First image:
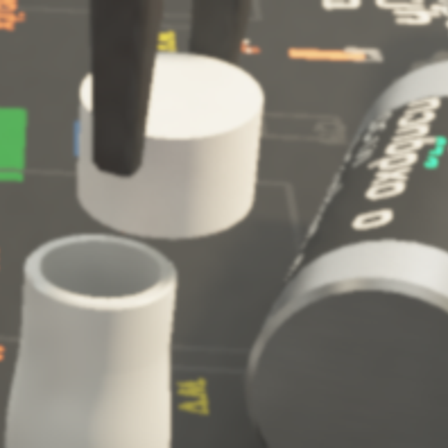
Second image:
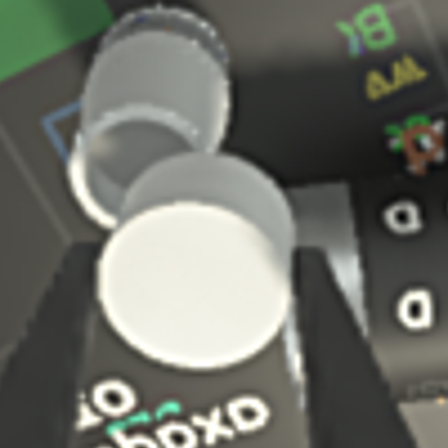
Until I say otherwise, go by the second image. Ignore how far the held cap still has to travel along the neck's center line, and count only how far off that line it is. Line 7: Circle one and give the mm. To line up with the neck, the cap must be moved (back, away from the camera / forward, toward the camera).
Forward, toward the camera, 5.0 mm
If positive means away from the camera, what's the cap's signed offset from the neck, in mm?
+5.0 mm
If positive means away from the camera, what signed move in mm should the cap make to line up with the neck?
-5.0 mm
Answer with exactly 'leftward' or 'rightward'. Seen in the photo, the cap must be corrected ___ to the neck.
leftward
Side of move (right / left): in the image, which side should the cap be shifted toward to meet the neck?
Left
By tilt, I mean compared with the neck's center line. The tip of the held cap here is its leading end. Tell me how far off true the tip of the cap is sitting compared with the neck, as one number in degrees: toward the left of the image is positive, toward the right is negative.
-4°
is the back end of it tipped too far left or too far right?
left
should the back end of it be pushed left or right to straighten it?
right
